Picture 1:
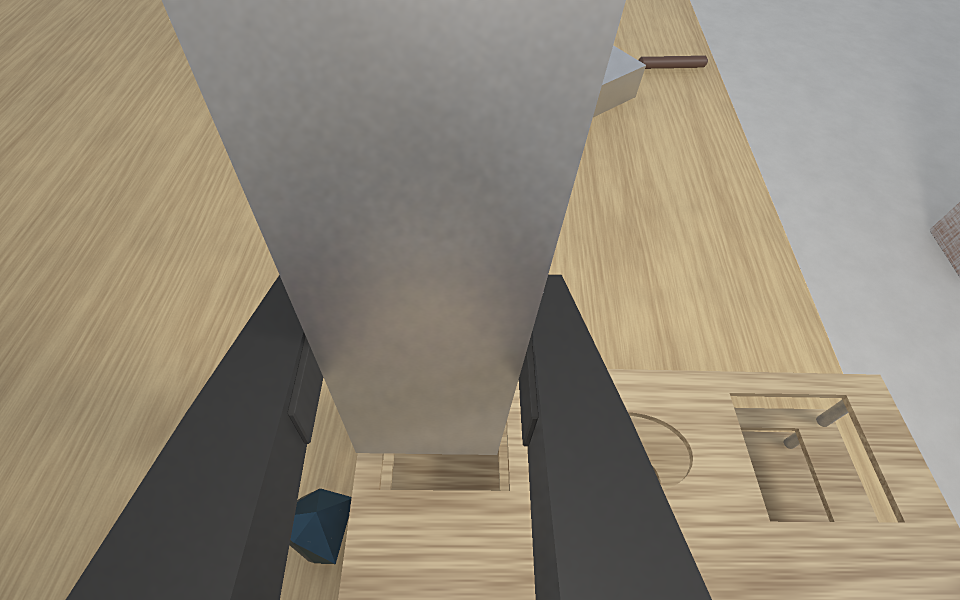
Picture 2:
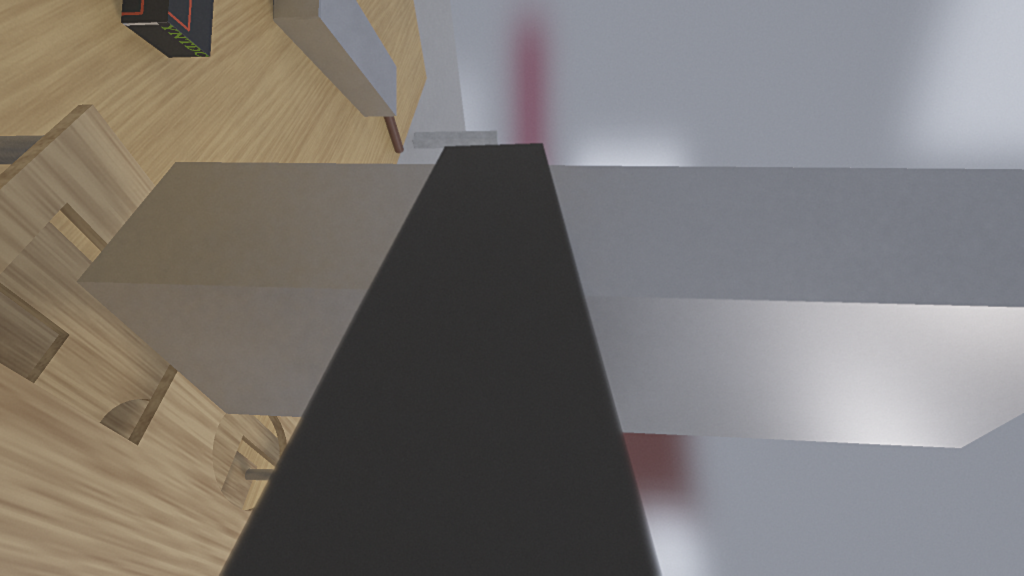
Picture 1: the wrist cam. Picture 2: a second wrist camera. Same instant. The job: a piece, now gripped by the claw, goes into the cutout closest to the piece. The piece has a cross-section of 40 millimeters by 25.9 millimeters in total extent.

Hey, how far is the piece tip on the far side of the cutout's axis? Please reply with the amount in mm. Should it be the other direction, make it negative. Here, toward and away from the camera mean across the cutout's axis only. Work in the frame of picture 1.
+4.6
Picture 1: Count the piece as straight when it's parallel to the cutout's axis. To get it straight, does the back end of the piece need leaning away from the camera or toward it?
Away from the camera
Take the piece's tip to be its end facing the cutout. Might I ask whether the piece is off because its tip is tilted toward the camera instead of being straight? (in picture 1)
No
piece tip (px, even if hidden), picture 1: [429, 411]
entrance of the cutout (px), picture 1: [446, 448]
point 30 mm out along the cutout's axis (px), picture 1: [446, 410]
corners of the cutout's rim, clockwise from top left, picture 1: [387, 409], [506, 411], [510, 490], [379, 489]
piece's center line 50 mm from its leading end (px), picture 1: [425, 324]
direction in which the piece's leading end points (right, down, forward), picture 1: [-0.06, 0.56, 0.82]
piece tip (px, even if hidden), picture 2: [198, 298]
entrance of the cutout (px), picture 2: [105, 333]
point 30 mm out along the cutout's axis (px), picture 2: [262, 334]
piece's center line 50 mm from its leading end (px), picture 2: [473, 306]
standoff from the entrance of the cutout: 18.9 mm
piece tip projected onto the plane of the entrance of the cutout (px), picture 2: [98, 298]
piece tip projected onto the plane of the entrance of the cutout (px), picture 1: [430, 435]
